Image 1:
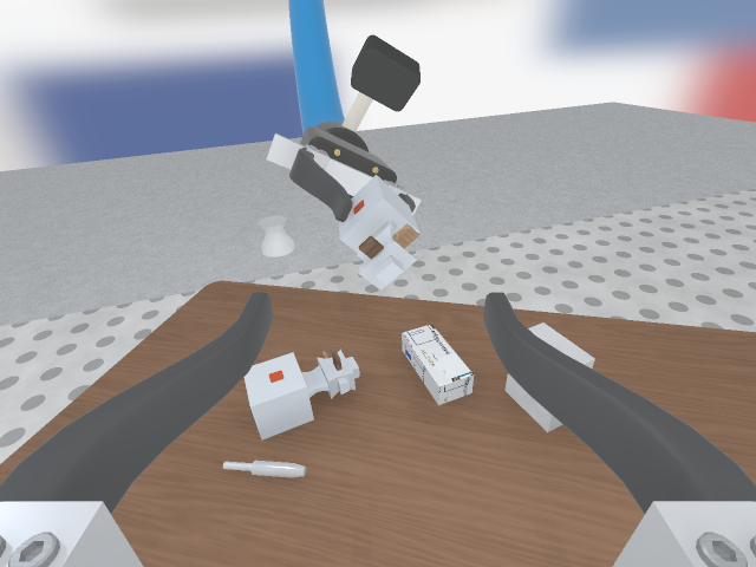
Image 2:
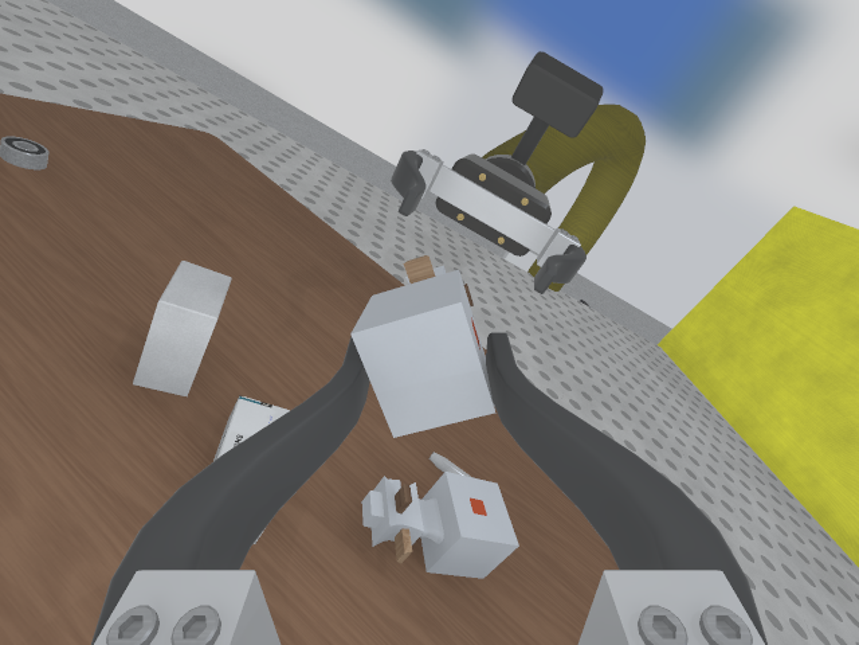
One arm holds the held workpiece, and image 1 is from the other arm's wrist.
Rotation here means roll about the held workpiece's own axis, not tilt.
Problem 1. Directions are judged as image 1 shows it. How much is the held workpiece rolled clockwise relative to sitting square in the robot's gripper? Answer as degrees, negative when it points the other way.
18
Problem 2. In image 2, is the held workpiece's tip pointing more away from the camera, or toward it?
Away
